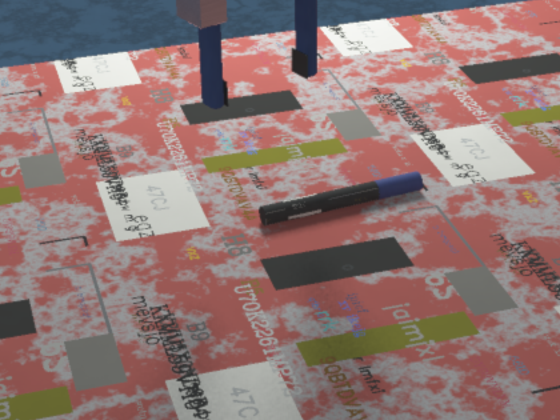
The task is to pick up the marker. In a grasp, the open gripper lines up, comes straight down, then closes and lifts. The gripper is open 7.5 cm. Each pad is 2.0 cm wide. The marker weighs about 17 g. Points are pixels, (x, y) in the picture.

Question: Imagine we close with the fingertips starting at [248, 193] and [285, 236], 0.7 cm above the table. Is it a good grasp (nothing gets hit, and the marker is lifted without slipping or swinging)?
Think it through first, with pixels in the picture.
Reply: Way in: clear.
The fingers overlap it by 0.9 cm from their tips.
Width at the pads: 1.5 cm
Once gripped, the pads press on it head-on.
Weight: about 17 g
Center of mass: [342, 197], 6.5 cm horizontally from the middle of where it's gripped
The pads can hold that.
Answer: Yes.
